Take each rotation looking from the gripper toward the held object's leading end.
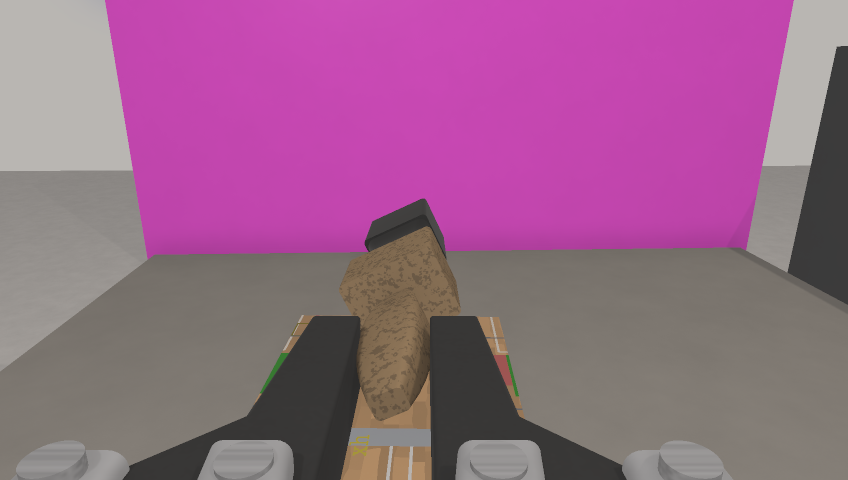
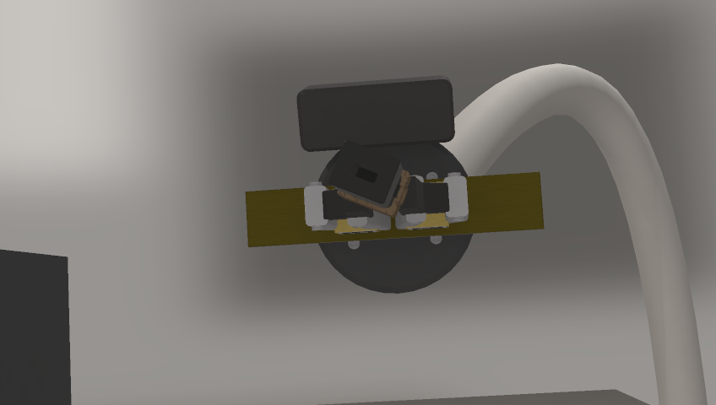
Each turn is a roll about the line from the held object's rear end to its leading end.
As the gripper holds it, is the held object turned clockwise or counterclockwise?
counterclockwise
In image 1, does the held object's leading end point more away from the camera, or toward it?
away
